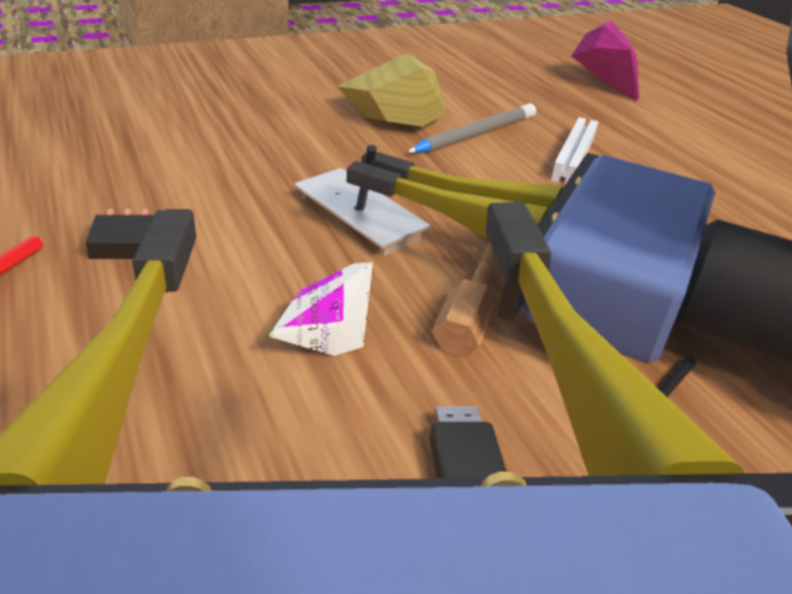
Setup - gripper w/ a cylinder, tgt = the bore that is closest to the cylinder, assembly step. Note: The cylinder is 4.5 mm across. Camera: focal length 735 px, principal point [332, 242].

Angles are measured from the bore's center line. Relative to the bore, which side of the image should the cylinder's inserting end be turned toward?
Right

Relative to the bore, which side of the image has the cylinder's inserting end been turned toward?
Left

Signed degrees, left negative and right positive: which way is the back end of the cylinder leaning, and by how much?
+4°

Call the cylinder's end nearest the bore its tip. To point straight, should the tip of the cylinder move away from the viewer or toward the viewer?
toward
